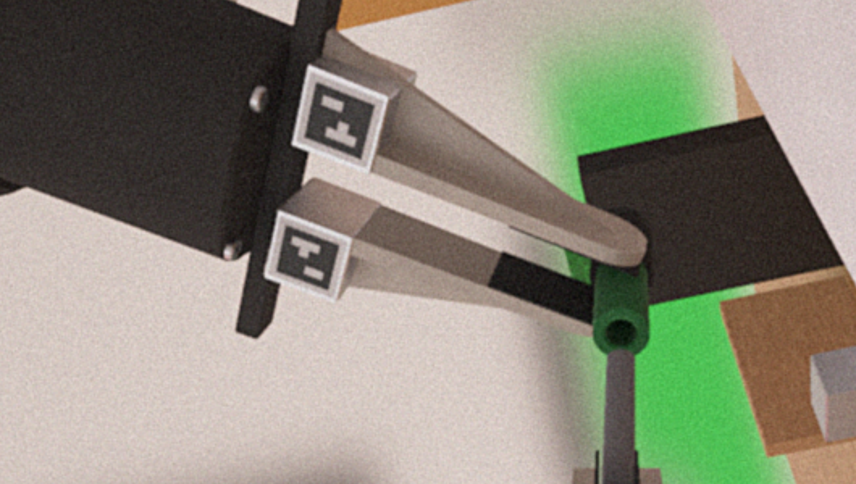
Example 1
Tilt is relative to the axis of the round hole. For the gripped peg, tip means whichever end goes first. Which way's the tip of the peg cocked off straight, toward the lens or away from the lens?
Toward

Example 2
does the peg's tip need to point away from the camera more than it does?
yes

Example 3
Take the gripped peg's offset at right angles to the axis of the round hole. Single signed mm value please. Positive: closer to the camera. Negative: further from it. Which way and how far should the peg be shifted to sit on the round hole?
1.6

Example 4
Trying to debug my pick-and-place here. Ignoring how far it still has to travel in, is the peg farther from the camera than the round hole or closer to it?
Farther
